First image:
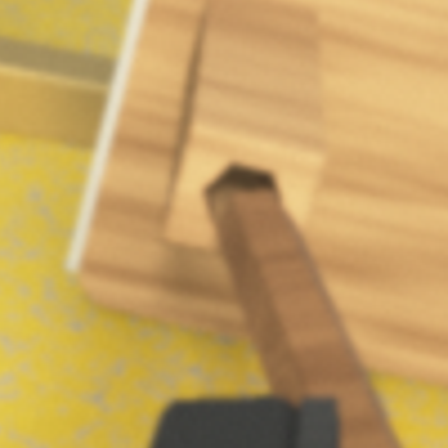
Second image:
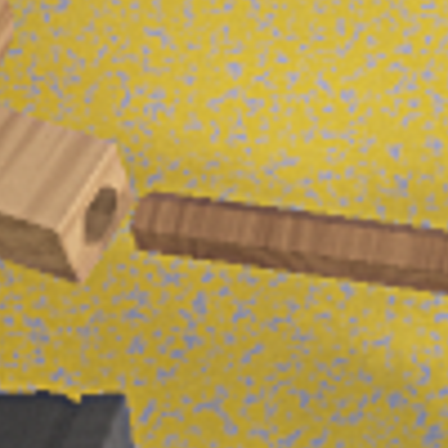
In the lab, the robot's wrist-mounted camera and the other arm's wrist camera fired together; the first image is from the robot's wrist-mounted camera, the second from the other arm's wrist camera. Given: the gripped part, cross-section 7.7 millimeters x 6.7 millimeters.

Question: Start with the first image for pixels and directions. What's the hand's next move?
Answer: Swing the gripped part's rear end 9° left and 4° to the far side, pivoting on its tip. Roll it 19° clockwise, as seen from its rear end. Shift the gripped part 1.1 mm left. Then guide it straight in.
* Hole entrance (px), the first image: (243, 200)
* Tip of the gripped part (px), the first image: (254, 224)
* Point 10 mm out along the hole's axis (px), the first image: (241, 242)
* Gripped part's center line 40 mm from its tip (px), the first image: (329, 408)
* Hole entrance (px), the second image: (99, 215)
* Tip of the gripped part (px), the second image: (144, 220)
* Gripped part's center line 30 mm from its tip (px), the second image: (372, 251)
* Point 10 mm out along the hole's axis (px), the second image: (171, 238)
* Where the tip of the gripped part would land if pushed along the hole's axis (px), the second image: (103, 206)
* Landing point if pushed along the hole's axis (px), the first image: (255, 200)
